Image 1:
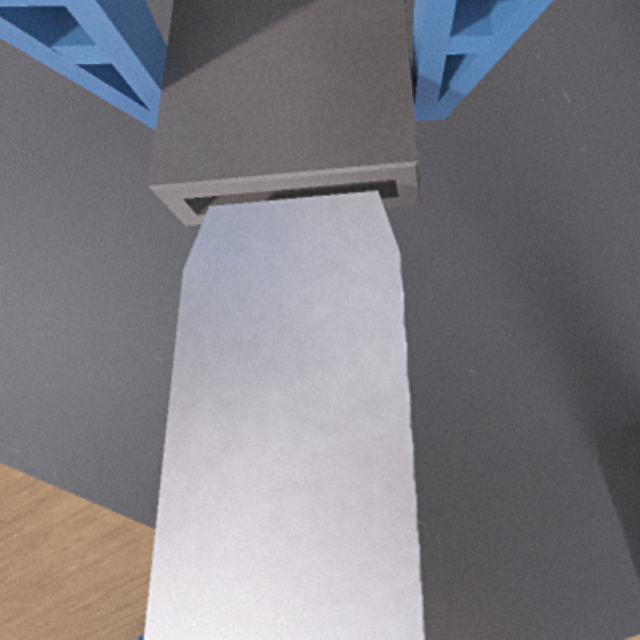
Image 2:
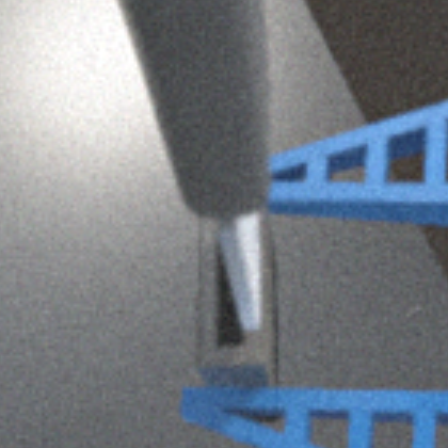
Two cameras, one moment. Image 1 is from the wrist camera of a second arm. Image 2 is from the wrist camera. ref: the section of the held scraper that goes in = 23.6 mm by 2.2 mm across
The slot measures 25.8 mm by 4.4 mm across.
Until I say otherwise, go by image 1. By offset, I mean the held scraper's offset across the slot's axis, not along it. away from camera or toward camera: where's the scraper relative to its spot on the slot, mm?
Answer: toward camera, 3.9 mm

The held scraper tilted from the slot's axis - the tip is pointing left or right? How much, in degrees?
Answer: 0 degrees

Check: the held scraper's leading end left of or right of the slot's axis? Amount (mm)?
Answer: Right, 0.2 mm

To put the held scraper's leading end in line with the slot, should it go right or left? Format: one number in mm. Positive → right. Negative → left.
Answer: -0.2
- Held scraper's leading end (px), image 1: [294, 201]
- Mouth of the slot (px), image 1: [293, 197]
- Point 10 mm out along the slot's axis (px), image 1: [291, 272]
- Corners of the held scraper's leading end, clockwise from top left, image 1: [209, 206], [377, 190], [379, 195], [213, 210]
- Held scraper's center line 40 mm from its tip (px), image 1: [286, 600]
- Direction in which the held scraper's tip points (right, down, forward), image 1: [-0.08, -0.90, 0.42]
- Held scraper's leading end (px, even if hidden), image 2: [254, 266]
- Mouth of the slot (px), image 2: [230, 265]
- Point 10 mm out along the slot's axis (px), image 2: [225, 245]
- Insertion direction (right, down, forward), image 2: [-0.09, 0.36, 0.93]
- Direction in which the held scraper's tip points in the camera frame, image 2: [-0.10, 0.36, 0.93]
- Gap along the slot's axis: 2.6 mm
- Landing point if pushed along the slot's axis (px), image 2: [255, 271]
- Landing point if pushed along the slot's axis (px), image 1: [295, 181]
